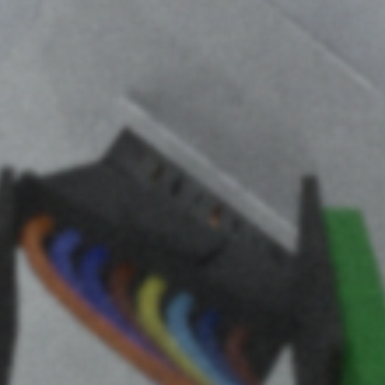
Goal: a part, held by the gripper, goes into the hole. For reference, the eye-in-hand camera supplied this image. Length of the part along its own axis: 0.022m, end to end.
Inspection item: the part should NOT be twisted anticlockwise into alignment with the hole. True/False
True
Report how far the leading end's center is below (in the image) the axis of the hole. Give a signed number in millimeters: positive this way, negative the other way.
0.0
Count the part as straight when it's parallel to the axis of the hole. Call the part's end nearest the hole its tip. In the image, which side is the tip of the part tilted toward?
Right
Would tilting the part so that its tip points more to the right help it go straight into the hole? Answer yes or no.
no
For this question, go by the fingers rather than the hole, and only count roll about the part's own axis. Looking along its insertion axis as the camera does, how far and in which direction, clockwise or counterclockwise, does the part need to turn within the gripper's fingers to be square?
It needs to turn 26° counterclockwise in the fingers.
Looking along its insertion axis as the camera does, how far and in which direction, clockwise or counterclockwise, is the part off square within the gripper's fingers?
It's 26° clockwise off square in the fingers.
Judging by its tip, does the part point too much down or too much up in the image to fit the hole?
down
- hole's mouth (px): (202, 218)
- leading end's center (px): (194, 244)
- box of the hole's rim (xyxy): [92, 124, 313, 310]
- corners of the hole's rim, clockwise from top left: (125, 124), (313, 268), (279, 310), (92, 168)
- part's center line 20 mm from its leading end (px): (145, 275)
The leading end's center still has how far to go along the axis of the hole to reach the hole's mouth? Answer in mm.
Hard to tell from nearly end-on: probably 8 to 23 mm. A look from the side would help.
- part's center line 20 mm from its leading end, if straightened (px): (176, 300)
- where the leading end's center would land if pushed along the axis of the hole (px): (202, 219)
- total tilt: 9°
